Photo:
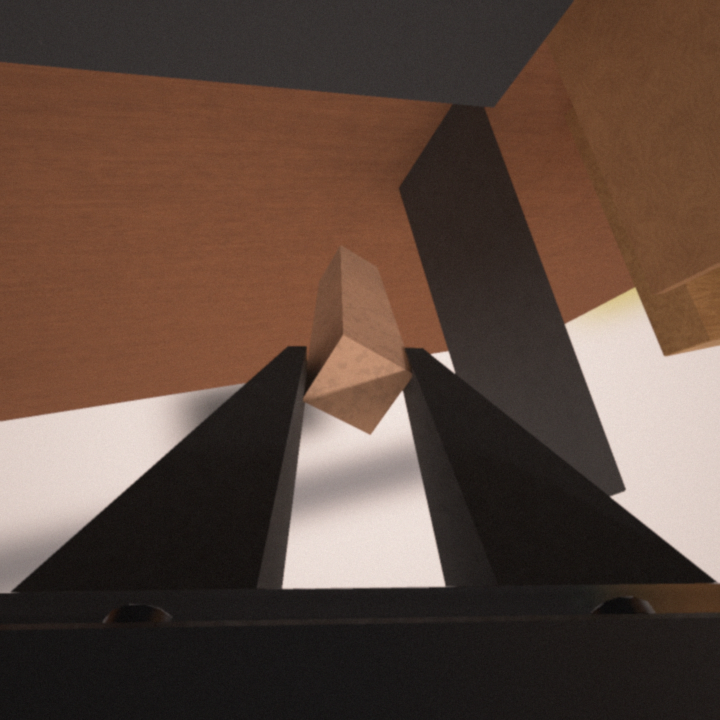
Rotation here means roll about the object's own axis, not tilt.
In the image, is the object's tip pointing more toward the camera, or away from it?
away
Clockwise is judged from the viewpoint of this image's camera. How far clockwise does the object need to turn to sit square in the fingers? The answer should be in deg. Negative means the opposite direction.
-29.7
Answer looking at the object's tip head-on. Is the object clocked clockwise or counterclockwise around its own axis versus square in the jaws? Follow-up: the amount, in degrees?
counterclockwise, 29.7°
